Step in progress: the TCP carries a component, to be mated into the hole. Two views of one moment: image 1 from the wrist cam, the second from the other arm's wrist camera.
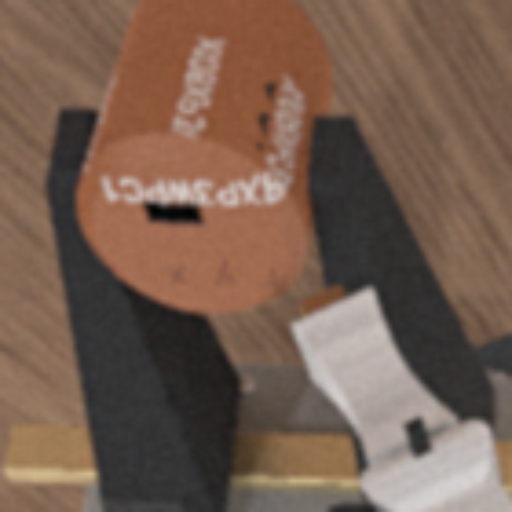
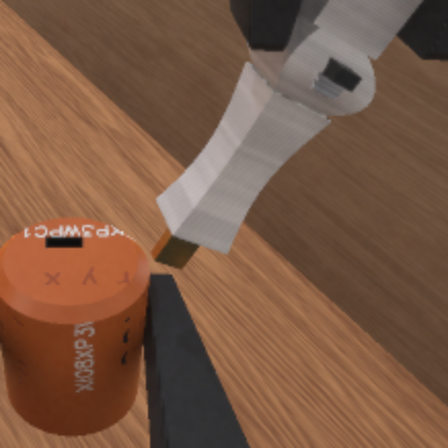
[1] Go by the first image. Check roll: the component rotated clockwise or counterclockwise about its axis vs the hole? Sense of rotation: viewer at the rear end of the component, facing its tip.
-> counterclockwise
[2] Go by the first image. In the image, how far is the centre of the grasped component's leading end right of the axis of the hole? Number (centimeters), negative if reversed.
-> 2.19
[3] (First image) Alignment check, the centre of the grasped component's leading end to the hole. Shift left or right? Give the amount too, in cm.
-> left, 2.19 cm
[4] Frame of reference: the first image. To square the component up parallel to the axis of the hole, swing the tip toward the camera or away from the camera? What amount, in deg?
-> toward, 14.7 deg
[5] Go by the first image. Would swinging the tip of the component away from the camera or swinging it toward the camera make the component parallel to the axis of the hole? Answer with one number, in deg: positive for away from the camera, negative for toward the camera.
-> -14.7
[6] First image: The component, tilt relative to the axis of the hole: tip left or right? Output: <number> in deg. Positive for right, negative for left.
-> -24.4
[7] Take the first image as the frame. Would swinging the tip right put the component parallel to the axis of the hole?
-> yes
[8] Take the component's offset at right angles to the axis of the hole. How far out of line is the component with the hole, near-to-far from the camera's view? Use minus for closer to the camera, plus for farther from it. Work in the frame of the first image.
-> +4.8 mm
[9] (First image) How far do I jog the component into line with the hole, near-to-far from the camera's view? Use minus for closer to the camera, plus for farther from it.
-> -4.8 mm
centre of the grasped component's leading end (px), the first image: [321, 299]
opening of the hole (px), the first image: [173, 213]
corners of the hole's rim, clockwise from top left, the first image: [143, 202], [197, 204], [203, 224], [149, 222]
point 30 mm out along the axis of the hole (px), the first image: [131, 381]
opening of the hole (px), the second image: [64, 242]
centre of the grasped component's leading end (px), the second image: [166, 261]
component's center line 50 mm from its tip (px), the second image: [350, 4]
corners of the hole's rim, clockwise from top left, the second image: [46, 237], [81, 236], [82, 247], [45, 247]
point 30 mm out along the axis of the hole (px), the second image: [60, 104]
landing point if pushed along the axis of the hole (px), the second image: [164, 277]
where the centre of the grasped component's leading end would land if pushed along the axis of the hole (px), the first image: [324, 279]
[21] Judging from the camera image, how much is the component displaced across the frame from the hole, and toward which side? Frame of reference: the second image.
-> 20.2 mm toward the right
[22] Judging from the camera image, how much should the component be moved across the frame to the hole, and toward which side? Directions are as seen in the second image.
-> 20.2 mm toward the left
